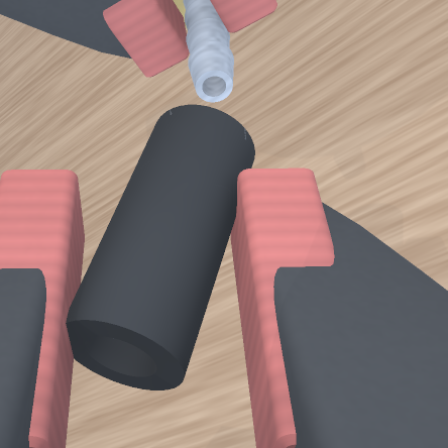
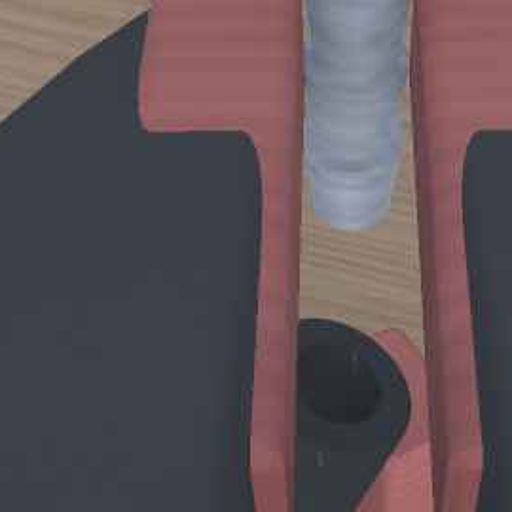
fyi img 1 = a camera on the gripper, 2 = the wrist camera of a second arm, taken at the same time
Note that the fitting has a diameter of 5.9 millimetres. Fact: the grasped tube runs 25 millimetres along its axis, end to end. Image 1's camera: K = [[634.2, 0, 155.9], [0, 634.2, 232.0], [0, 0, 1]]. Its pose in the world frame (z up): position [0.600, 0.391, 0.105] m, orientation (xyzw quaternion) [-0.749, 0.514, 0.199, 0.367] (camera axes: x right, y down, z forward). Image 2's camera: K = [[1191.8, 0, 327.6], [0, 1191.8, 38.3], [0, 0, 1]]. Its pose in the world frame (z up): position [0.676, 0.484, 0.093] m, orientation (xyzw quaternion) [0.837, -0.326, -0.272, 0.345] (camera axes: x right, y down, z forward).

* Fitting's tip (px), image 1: [214, 86]
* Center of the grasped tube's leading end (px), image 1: [204, 143]
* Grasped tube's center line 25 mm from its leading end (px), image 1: [122, 352]
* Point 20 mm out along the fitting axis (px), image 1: [228, 200]
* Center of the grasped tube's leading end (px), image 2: [336, 382]
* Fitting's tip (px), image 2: [351, 201]
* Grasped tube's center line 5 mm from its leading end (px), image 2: [310, 427]
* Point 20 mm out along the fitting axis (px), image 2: [344, 394]
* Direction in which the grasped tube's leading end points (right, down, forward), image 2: [0.34, -0.76, -0.55]
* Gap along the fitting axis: 14.0 mm
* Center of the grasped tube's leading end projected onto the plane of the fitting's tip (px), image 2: [339, 241]
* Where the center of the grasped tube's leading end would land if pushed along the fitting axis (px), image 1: [197, 69]
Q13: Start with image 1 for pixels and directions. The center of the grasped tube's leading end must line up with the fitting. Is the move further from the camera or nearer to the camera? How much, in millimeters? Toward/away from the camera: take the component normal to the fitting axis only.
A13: Further, 2.7 mm
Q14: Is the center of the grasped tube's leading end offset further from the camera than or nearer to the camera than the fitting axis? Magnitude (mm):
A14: Nearer, 2.7 mm
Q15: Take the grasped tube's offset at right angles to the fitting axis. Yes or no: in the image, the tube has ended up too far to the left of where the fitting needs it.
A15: Yes
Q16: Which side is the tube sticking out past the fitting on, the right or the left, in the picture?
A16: left
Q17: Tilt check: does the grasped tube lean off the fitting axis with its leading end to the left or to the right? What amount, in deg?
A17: Right, 19°
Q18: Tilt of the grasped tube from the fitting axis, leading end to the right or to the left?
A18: Right
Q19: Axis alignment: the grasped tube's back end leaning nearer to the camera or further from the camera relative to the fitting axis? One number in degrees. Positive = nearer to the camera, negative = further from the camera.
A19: -4
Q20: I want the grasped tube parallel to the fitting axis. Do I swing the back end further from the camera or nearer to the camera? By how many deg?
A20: Nearer, 4°
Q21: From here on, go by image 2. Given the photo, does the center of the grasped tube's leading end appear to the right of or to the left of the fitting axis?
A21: Left
